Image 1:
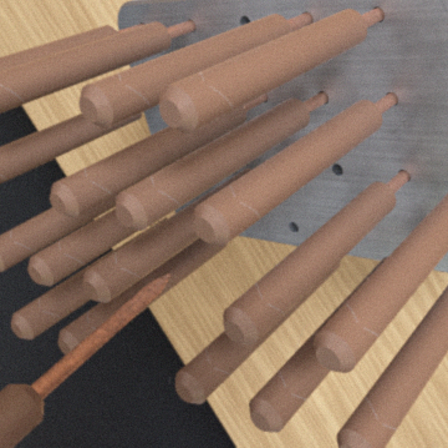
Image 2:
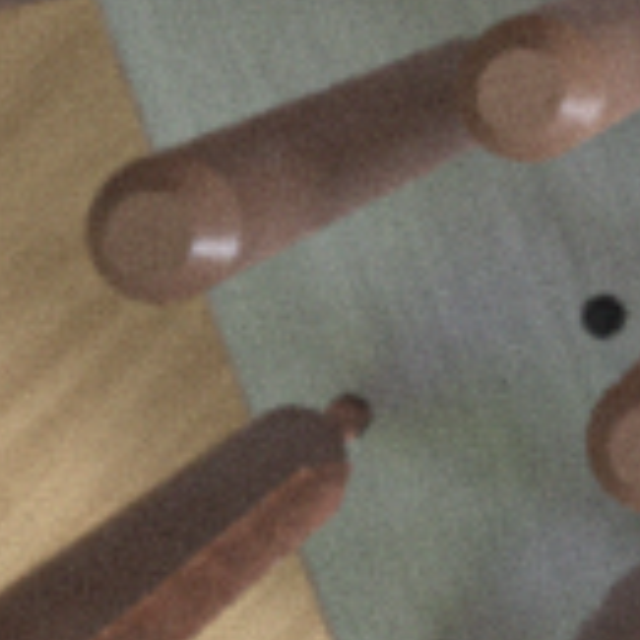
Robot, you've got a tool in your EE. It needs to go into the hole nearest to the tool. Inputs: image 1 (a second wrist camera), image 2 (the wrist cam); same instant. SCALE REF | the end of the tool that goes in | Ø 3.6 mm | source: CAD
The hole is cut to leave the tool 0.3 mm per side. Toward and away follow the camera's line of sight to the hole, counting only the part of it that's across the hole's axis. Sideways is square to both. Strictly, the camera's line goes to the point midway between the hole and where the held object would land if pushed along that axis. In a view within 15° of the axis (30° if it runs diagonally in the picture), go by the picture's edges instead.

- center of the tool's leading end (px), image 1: (170, 273)
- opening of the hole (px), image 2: (603, 316)
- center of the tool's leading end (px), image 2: (350, 464)
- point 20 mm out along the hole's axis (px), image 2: (540, 371)
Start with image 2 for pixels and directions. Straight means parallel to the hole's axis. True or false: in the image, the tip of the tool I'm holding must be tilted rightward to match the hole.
False
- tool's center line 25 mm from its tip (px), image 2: (165, 621)
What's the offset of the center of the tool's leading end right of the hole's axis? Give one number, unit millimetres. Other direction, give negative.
0.5
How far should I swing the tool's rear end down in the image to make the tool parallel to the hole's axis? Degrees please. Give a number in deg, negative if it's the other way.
-4
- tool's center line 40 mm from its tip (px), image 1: (28, 399)
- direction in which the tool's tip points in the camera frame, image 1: [0.46, -0.46, 0.76]
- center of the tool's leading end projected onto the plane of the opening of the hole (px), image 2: (610, 257)
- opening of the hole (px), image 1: (337, 169)
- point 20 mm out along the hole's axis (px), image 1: (300, 198)
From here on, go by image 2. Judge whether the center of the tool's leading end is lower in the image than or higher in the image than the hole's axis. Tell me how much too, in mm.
higher, 5.4 mm
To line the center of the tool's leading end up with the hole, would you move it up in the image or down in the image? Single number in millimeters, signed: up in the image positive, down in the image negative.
-5.4
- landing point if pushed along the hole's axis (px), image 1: (323, 161)
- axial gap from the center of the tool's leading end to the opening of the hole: 65.8 mm
